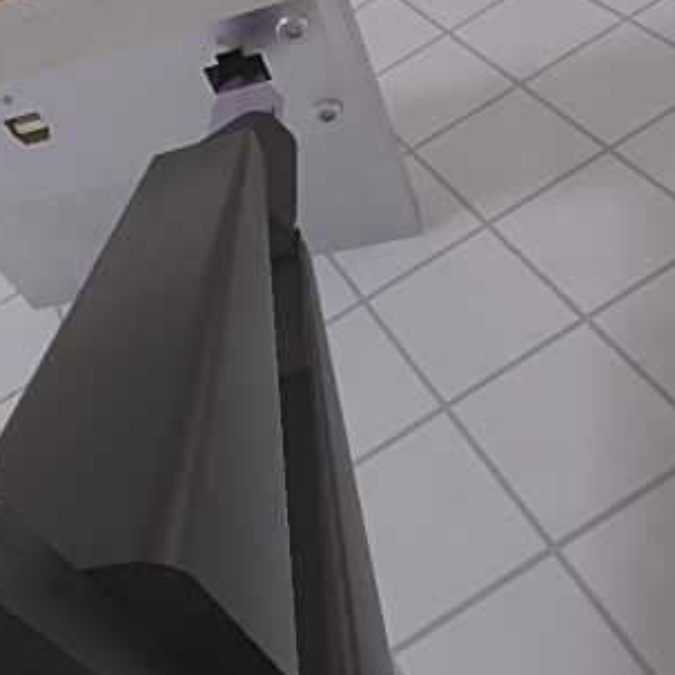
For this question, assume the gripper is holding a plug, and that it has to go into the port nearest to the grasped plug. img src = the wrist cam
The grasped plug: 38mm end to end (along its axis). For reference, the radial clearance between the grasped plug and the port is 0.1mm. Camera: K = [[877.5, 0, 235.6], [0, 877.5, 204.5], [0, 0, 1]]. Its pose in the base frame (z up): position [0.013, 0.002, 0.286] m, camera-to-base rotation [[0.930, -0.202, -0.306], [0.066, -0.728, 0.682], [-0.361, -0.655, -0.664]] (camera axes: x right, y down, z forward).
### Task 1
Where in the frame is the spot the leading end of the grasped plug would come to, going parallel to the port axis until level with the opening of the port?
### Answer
(250, 70)

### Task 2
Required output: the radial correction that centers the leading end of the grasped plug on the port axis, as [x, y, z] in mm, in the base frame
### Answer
[-2.7, 0.0, -0.1]

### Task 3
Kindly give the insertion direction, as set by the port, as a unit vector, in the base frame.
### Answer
[0.00, 1.00, 0.00]

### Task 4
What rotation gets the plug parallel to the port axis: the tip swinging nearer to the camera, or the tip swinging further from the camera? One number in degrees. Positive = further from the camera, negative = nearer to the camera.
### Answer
-7

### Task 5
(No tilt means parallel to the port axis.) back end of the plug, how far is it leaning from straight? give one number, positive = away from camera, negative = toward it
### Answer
-7°

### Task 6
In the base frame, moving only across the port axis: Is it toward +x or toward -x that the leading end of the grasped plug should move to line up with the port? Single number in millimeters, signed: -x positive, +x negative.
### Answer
2.7

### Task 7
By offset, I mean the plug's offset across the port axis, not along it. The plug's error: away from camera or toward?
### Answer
Toward the camera.

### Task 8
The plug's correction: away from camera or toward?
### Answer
Away from the camera.

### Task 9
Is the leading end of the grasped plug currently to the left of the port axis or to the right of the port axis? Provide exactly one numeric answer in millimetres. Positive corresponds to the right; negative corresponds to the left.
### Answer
2.4

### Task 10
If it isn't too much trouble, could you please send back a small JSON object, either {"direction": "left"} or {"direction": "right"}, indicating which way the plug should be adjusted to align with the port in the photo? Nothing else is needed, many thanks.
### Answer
{"direction": "left"}

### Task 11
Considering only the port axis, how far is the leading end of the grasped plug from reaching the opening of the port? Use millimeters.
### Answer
9.3 mm

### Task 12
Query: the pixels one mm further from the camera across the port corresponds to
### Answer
4.1

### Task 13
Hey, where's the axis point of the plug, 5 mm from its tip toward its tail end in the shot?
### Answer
(246, 117)

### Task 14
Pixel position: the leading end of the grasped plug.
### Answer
(247, 101)

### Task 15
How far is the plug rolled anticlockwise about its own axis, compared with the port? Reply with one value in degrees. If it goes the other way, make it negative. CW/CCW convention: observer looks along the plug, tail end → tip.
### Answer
19

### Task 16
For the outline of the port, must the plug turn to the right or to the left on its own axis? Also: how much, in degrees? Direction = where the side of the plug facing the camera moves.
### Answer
right, 19°

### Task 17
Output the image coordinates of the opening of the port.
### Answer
(237, 73)

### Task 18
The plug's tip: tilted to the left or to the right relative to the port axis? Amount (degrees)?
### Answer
0°
